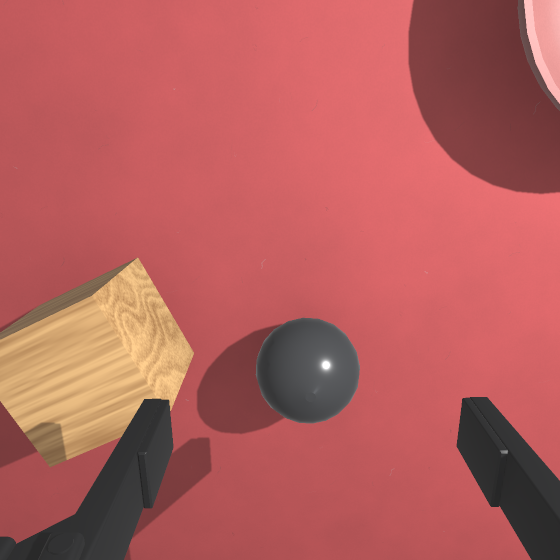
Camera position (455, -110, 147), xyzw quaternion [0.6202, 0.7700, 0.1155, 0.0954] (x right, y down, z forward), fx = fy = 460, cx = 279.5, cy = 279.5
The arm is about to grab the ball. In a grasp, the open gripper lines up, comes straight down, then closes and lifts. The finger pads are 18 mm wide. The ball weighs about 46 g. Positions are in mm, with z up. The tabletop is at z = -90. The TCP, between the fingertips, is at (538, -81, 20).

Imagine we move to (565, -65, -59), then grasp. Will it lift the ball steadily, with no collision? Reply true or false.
true

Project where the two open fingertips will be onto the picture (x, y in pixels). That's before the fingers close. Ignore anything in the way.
(232, 381) and (415, 380)

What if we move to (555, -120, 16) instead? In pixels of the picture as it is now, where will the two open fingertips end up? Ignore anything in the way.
(51, 438) and (327, 437)

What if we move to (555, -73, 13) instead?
(194, 457) and (459, 456)
